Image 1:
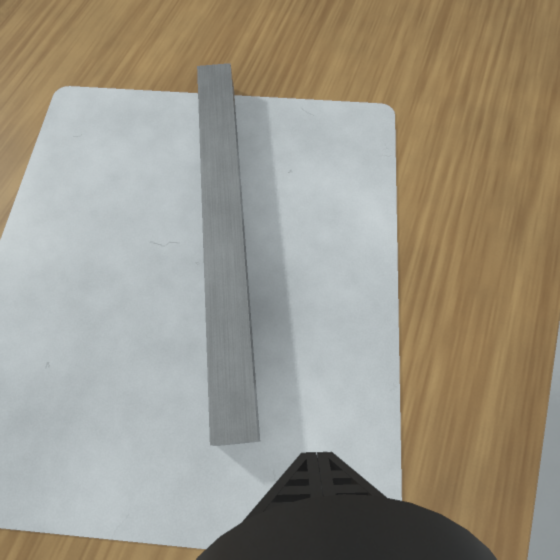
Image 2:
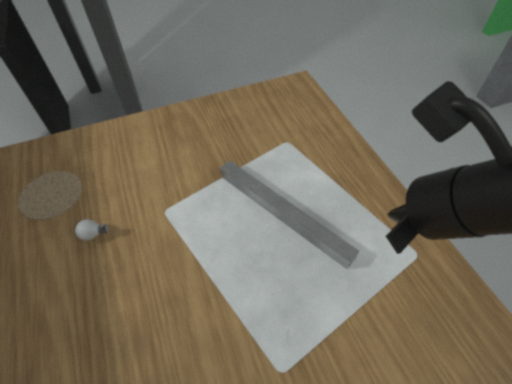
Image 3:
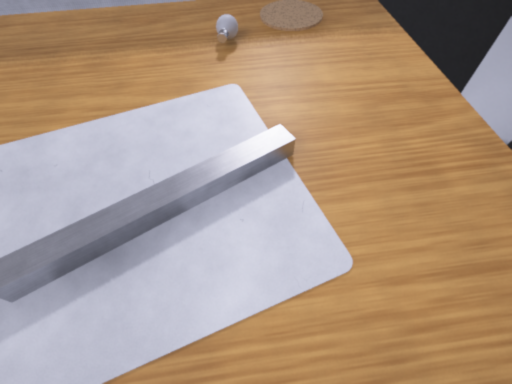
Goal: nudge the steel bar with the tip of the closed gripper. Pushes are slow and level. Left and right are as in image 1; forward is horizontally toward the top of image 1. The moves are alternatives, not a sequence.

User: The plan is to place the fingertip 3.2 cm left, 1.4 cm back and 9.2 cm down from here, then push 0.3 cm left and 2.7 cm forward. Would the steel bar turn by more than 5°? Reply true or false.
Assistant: false

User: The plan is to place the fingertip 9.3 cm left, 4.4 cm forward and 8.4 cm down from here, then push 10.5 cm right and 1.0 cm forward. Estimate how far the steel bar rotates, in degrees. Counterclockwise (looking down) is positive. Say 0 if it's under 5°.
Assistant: 26

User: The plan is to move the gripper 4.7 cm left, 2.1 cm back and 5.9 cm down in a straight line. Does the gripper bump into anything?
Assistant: No.

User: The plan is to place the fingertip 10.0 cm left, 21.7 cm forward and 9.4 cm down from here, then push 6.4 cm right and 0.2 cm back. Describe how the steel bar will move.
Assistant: It slides, and turns clockwise by about 20° (seen from above).

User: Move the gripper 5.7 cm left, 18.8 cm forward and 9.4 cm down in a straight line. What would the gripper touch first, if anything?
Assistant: The steel bar

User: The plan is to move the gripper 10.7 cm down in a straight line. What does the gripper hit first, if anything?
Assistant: The table

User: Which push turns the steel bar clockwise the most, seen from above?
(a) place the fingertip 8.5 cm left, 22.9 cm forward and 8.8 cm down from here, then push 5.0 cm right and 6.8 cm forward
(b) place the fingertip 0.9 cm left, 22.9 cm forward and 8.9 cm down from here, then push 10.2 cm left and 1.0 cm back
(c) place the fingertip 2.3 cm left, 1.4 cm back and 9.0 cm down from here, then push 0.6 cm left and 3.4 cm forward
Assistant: (a)

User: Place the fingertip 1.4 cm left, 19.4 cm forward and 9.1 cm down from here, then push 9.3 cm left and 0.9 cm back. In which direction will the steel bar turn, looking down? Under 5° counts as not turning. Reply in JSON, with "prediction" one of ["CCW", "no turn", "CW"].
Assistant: {"prediction": "CCW"}

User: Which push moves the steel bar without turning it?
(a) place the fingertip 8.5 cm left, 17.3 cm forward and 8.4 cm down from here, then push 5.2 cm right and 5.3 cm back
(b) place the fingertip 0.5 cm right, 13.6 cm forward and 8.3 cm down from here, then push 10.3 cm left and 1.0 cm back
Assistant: (a)

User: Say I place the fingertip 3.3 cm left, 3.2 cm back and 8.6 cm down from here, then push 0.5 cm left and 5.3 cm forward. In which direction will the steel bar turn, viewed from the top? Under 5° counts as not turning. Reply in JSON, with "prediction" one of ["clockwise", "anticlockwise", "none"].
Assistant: {"prediction": "none"}
